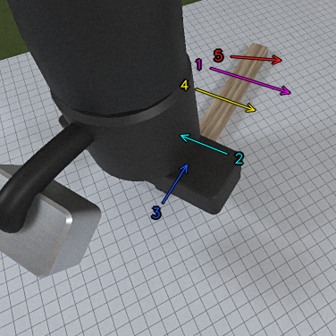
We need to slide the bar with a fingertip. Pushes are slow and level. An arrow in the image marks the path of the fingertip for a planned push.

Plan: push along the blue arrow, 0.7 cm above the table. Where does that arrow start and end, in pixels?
From [162, 202] to [186, 165]

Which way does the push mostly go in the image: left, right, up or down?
up

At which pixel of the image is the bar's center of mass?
[226, 102]

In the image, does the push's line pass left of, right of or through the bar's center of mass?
Through it

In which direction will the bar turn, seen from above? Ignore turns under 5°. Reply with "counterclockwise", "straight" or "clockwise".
straight
